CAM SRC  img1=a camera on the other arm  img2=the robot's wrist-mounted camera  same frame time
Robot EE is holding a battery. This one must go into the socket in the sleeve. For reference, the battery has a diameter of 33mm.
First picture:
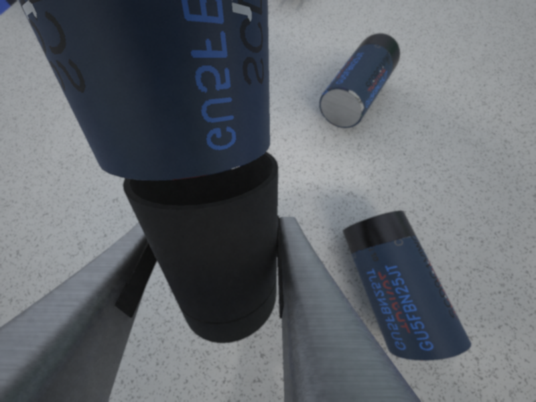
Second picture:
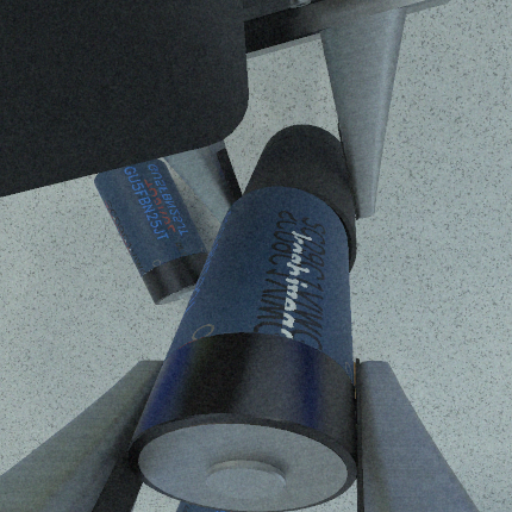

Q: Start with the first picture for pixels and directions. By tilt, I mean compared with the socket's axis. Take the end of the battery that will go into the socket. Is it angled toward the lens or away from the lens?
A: Toward the lens
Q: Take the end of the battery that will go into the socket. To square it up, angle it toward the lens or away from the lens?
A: Away from the lens
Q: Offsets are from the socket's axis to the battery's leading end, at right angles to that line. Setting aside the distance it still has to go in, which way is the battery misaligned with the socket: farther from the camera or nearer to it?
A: Nearer
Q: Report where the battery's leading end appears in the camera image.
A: (192, 147)
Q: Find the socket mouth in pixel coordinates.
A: (205, 166)
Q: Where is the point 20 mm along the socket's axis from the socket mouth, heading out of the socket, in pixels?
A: (187, 73)
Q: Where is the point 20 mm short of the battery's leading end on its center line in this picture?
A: (165, 23)
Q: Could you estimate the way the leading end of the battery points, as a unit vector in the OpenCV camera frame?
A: [0.02, 0.84, 0.54]
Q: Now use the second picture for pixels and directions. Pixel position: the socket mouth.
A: (293, 249)
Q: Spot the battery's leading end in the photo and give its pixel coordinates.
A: (285, 246)
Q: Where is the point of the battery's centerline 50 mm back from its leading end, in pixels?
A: (257, 411)
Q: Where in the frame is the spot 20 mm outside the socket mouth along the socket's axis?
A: (285, 292)
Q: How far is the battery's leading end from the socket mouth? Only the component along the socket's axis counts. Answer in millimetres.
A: 7 mm
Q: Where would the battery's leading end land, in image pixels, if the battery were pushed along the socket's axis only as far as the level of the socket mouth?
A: (288, 233)
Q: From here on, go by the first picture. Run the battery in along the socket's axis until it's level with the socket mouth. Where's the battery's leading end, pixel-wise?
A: (199, 176)
